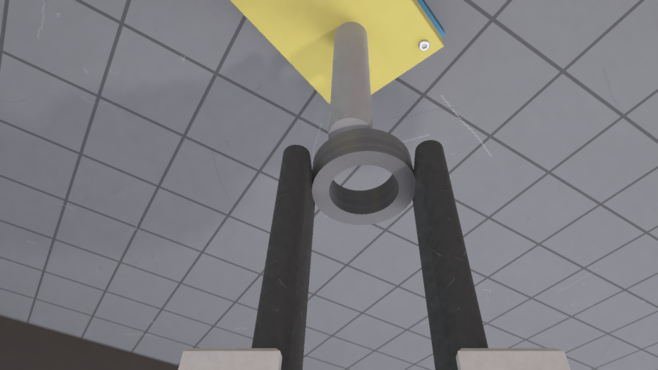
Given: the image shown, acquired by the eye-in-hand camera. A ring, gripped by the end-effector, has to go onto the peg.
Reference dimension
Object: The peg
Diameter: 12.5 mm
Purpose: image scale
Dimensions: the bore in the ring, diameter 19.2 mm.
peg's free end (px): (350, 136)
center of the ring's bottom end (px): (361, 167)
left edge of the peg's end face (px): (328, 136)
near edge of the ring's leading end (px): (361, 127)
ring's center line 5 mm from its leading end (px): (362, 179)
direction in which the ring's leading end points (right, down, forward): [-0.01, -0.70, 0.72]
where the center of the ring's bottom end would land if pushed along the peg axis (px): (361, 163)
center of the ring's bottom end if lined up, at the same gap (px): (350, 139)

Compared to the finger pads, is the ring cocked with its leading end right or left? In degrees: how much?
2.8° left

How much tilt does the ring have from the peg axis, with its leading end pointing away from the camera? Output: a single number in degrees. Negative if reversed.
-1.1

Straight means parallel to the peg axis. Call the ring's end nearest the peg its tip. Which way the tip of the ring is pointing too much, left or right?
It points too much to the left.

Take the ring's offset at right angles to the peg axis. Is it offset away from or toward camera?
Away

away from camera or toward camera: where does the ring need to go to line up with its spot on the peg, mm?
toward camera, 10.0 mm

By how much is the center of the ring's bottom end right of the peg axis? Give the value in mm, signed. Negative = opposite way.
3.0

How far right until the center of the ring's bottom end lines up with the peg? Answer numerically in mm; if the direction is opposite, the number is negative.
-3.0
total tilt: 3.0°
